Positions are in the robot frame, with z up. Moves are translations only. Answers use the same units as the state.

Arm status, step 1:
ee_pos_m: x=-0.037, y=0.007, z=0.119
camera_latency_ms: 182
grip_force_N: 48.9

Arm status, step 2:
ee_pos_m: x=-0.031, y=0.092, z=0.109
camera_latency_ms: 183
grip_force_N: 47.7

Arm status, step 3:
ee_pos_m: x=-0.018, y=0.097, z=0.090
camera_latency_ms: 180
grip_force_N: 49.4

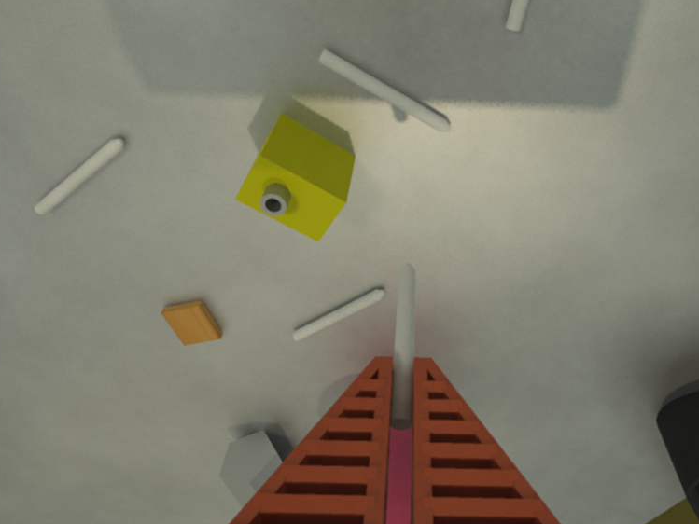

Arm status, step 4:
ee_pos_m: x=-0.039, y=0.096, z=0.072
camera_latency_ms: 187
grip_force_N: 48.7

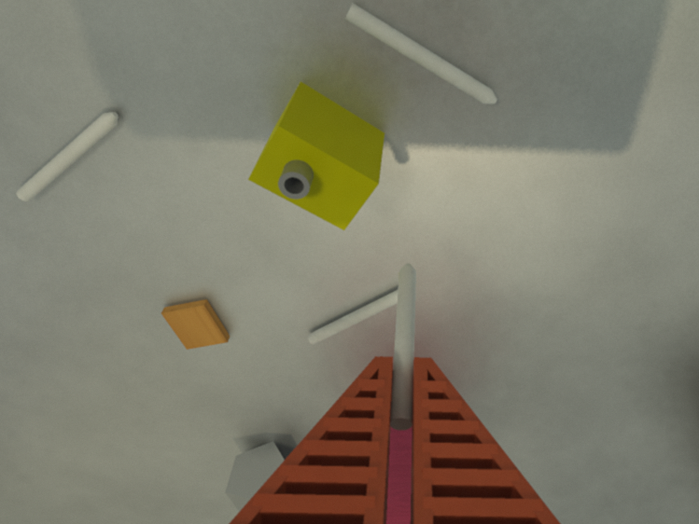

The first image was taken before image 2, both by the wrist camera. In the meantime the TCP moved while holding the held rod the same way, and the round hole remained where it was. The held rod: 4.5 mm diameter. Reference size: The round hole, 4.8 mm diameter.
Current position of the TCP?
x=-0.039, y=0.096, z=0.072
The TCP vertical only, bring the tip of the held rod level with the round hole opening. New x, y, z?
x=-0.039, y=0.096, z=0.070
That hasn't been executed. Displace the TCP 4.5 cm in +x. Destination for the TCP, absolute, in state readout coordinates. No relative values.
x=0.006, y=0.096, z=0.072
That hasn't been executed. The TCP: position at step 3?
x=-0.018, y=0.097, z=0.090
